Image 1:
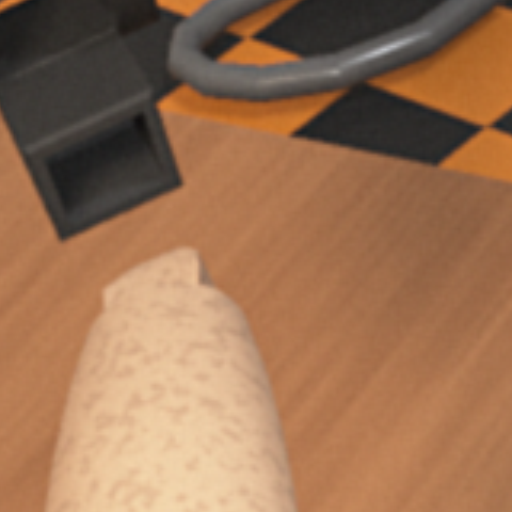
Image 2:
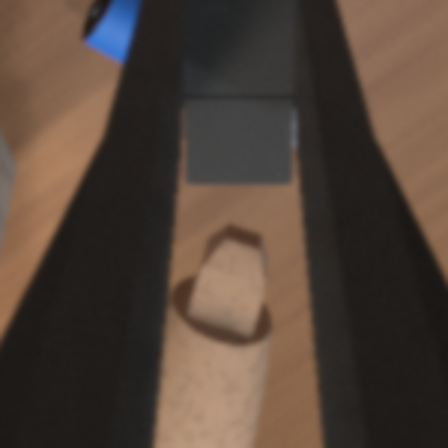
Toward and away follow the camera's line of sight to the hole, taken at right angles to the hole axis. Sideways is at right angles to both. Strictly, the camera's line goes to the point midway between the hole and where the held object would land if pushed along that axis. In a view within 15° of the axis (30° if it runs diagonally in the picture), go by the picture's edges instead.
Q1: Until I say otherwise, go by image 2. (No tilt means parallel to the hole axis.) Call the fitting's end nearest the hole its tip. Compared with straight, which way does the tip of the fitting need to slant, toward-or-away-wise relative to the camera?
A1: Toward the camera

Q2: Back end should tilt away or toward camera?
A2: away

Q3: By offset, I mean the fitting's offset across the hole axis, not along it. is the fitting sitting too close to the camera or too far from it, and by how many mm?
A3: too far from the camera, 2.4 mm

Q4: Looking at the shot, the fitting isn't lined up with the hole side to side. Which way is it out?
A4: Right

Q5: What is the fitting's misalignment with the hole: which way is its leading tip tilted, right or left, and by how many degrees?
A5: Right, 15 degrees
